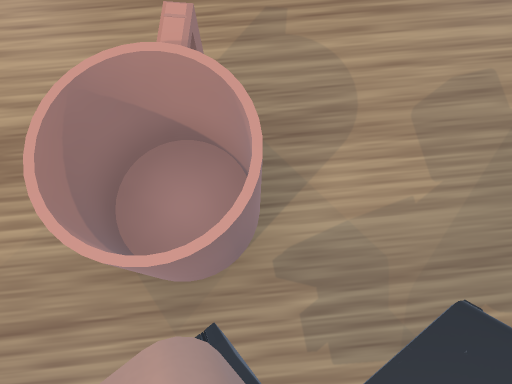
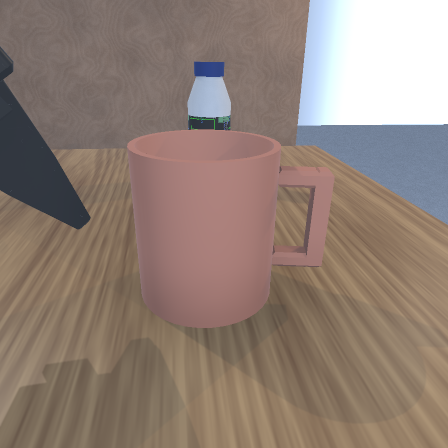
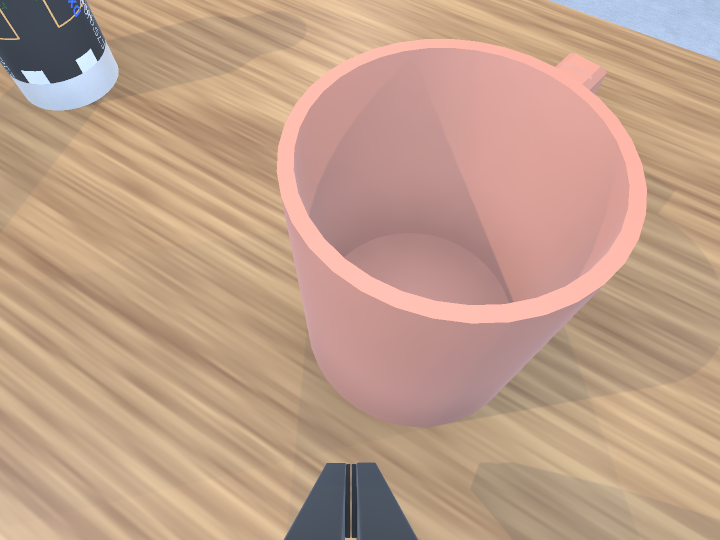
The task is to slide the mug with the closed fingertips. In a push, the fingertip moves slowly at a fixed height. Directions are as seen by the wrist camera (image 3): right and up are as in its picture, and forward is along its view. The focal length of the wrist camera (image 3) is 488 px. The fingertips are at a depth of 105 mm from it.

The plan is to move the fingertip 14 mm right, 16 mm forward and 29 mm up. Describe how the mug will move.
It slides along with almost no turn.
